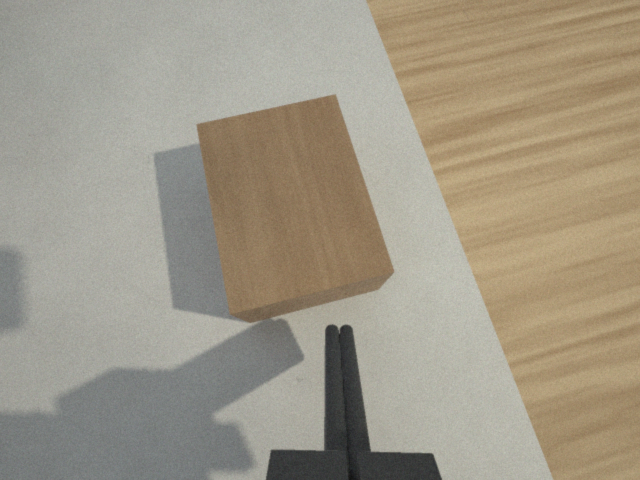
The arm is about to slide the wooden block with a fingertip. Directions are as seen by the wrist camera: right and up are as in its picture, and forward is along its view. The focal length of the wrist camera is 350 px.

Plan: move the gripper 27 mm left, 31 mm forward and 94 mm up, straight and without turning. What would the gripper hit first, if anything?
The wooden block

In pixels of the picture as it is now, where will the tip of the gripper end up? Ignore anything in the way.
[276, 121]

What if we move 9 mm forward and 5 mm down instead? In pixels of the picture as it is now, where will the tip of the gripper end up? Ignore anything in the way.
[337, 351]

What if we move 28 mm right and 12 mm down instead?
[412, 376]

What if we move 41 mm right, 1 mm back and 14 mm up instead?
[450, 309]

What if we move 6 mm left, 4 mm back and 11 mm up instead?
[322, 320]

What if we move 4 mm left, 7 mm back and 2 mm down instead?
[327, 358]

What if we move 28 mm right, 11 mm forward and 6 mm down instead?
[406, 352]
